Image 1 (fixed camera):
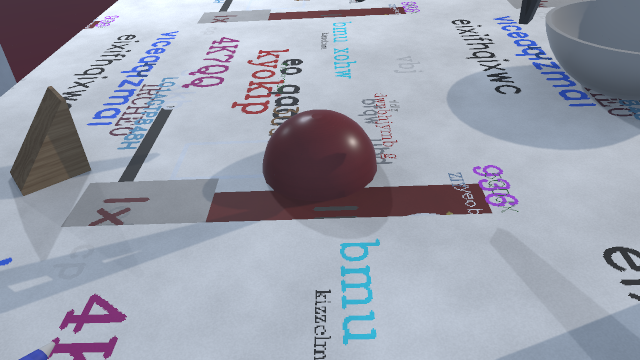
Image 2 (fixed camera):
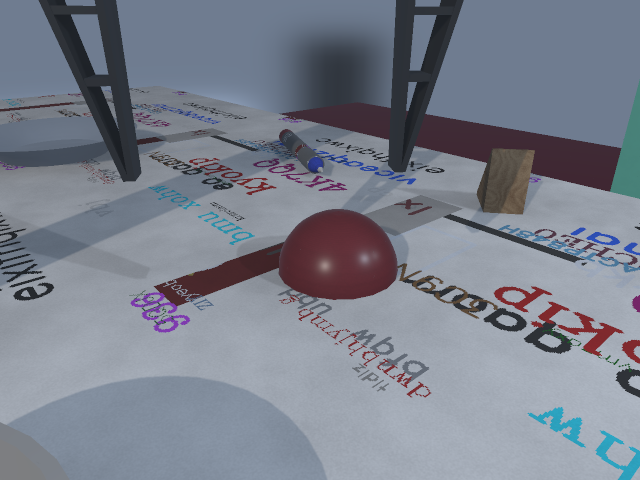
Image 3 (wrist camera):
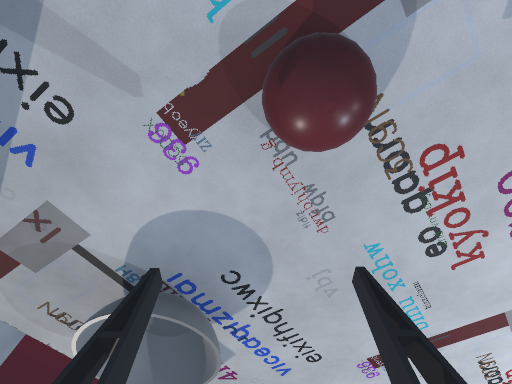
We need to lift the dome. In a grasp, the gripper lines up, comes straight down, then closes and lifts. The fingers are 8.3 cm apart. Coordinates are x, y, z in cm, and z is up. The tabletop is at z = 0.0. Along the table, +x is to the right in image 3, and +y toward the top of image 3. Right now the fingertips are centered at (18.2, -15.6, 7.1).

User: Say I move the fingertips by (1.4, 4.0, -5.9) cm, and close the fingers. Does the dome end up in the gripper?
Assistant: No

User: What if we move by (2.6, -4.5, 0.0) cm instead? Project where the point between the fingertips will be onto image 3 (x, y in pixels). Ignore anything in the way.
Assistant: (308, 337)

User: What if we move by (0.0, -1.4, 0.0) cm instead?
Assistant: (256, 296)
